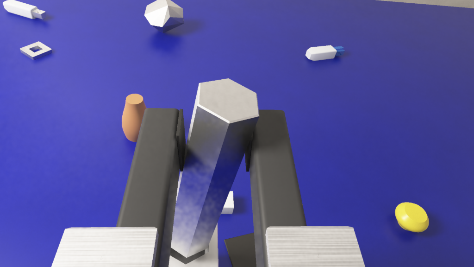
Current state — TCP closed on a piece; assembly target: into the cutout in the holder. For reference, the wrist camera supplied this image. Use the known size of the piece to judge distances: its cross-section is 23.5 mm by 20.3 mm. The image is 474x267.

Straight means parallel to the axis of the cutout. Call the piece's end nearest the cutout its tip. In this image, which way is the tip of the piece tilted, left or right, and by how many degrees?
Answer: Left, 6 degrees
